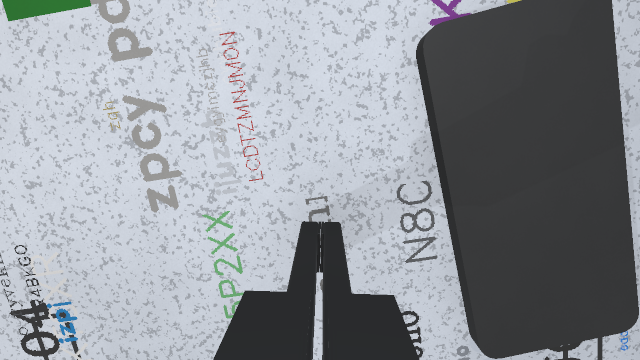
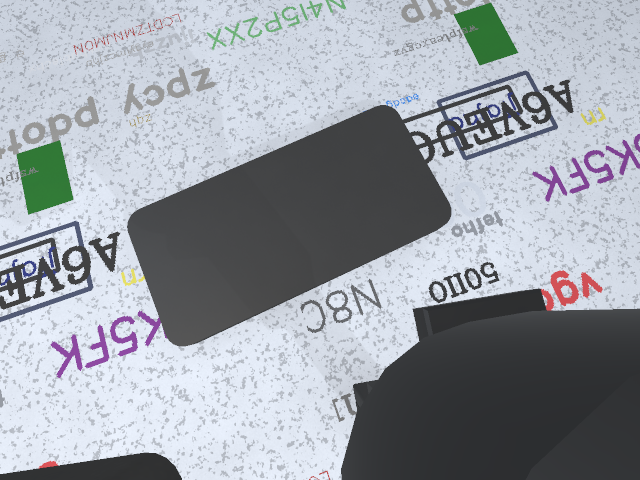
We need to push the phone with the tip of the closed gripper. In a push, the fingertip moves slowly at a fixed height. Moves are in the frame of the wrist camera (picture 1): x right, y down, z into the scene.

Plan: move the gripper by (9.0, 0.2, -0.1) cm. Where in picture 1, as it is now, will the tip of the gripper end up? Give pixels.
(513, 244)

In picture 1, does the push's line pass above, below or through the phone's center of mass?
Below it

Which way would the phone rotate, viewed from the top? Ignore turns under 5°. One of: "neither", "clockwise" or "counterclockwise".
counterclockwise
